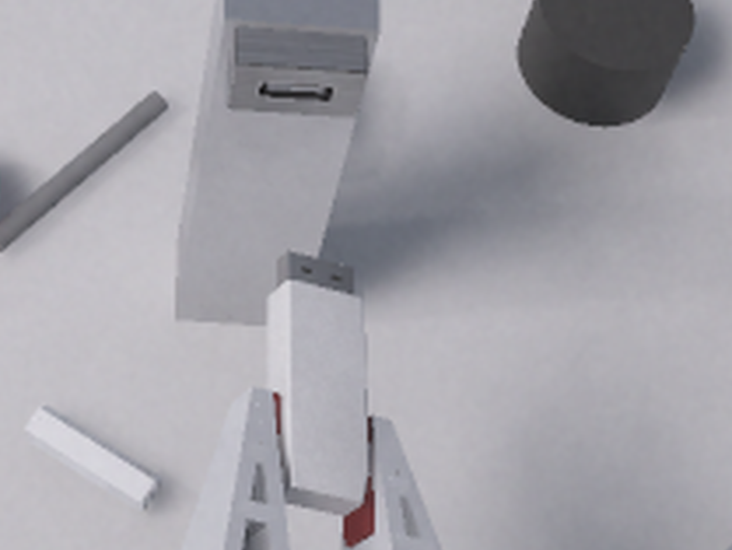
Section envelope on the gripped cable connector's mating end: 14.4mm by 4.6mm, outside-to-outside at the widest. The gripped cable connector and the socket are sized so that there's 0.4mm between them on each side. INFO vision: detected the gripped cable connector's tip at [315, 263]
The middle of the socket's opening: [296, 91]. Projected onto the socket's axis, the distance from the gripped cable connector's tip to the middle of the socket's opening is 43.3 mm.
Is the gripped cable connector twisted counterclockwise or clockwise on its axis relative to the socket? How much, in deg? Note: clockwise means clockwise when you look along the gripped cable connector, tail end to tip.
21° clockwise
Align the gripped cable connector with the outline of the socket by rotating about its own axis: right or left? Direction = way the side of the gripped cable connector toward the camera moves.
Left
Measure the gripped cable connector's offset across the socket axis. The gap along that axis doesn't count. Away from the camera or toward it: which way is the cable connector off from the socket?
toward
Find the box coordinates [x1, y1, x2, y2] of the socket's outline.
[258, 82, 334, 101]
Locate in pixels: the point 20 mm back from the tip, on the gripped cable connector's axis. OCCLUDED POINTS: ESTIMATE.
[316, 360]
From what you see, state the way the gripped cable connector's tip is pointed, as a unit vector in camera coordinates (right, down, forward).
[0.05, -0.79, 0.62]
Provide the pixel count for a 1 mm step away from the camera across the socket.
2.6
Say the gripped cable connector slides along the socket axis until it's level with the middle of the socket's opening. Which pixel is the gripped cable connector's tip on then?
[312, 74]
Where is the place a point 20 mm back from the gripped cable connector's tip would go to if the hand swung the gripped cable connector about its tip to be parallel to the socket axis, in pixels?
[316, 360]
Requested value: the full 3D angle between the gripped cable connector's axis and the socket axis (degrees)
0
